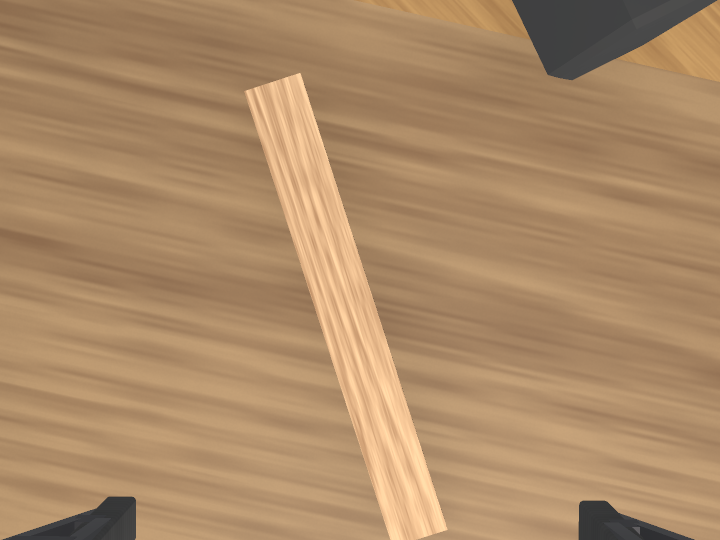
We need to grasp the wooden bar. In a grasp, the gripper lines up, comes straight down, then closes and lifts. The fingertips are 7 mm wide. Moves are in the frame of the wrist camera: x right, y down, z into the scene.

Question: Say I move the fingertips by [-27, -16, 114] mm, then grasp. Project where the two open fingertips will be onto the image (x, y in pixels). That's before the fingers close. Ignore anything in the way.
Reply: [176, 358] and [405, 360]

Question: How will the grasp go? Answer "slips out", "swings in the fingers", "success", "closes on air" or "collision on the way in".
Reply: success

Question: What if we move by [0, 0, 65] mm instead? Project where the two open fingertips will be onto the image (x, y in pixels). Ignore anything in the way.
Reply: [213, 432] and [503, 435]

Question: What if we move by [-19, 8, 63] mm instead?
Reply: [152, 459] and [444, 462]

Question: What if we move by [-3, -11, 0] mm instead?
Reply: [124, 465] and [565, 469]

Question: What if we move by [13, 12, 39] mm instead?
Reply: [236, 502] and [572, 505]

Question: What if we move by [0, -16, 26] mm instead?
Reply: [175, 412] and [540, 415]
